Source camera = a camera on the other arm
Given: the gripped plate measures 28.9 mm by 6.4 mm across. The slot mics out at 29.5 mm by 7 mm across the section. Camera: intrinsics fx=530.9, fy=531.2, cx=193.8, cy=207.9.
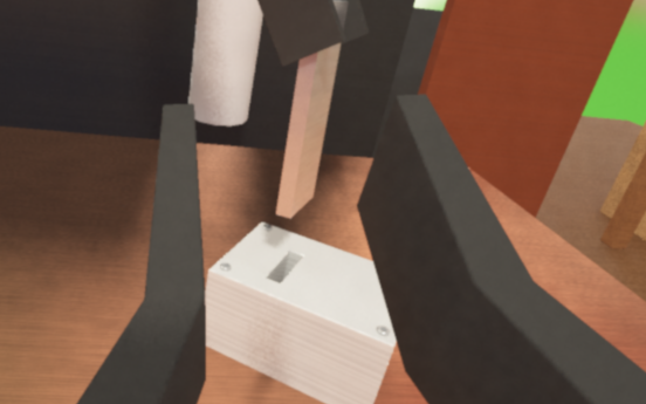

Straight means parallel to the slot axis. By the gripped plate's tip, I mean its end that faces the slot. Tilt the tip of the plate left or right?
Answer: Left

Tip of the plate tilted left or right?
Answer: Right

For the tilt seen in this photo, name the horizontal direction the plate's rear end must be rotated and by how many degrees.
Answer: Right, 3°

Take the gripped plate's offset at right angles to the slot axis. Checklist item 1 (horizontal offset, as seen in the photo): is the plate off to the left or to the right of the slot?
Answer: Left

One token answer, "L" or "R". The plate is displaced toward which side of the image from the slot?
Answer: L

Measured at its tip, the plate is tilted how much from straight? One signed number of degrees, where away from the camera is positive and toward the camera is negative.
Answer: -2°

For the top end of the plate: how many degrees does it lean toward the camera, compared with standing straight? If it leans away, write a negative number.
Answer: -2°

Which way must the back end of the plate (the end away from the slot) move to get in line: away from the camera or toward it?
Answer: Toward it
